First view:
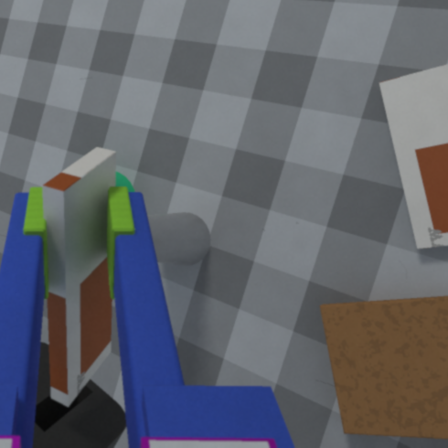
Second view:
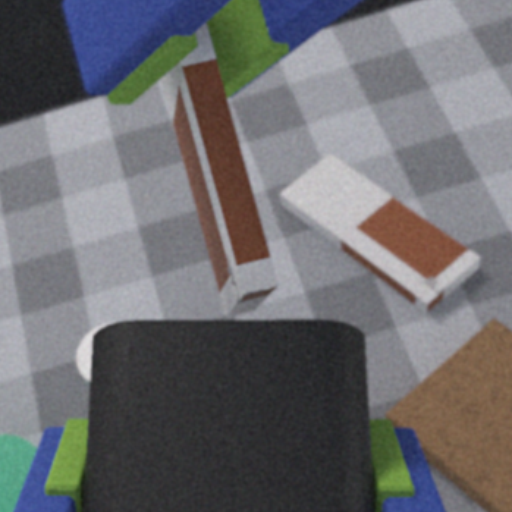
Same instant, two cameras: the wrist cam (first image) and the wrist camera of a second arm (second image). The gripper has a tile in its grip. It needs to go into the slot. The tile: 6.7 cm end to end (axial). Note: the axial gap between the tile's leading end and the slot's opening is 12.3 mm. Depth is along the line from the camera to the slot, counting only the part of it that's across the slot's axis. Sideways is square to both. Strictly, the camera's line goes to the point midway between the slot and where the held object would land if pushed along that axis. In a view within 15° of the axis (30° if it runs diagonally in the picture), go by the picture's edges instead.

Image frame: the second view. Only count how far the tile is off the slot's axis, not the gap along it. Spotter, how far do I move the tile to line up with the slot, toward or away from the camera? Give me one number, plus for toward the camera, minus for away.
+1.1 mm
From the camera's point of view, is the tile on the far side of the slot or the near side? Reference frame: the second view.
The far side
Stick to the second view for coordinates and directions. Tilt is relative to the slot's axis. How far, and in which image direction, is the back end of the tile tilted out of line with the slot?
15° to the left
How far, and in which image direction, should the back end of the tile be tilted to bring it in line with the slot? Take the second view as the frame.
15° to the right
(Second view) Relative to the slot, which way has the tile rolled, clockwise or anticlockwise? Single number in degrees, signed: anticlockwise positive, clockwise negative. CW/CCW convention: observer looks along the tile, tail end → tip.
5
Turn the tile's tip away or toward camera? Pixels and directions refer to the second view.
toward
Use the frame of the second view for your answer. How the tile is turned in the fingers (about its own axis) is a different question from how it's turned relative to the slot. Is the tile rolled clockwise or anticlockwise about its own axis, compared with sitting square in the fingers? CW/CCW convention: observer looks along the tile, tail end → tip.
clockwise
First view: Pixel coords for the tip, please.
[82, 374]
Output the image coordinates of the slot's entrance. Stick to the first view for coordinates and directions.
[60, 402]
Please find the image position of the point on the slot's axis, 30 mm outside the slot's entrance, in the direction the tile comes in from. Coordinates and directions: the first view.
[99, 326]
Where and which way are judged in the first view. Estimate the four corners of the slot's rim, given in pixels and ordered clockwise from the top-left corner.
[25, 413], [75, 376], [93, 392], [44, 432]
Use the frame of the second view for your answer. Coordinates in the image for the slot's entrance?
[241, 369]
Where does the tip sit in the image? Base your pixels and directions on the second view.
[250, 303]
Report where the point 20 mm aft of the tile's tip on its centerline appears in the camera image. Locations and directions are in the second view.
[219, 190]
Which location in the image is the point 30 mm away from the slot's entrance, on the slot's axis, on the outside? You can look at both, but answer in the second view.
[241, 207]
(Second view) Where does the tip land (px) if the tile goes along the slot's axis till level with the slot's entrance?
[251, 371]
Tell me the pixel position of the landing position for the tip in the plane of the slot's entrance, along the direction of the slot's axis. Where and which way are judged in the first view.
[66, 404]
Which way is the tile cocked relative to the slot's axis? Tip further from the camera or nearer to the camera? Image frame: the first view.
further
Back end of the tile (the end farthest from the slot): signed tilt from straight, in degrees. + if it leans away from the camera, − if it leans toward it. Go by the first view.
-12°
